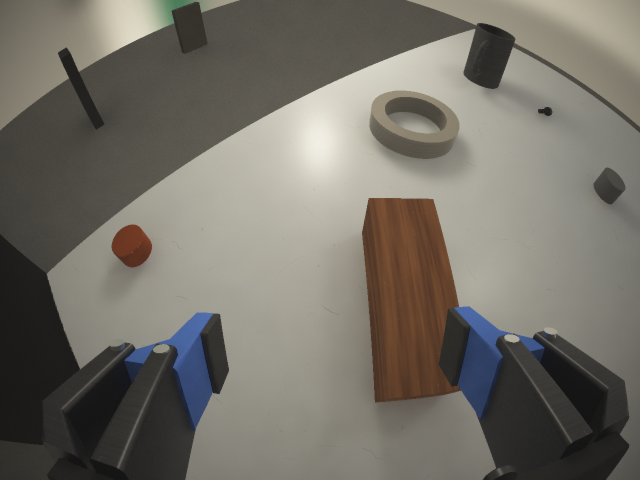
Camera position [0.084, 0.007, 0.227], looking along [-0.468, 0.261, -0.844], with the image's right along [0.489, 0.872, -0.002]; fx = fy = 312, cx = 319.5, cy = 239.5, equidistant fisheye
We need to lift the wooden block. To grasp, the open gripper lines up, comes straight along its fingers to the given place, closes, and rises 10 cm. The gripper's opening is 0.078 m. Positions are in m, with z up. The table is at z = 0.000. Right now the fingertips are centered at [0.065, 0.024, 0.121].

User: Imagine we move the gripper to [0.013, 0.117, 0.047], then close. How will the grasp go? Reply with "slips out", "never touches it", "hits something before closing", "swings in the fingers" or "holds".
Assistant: holds
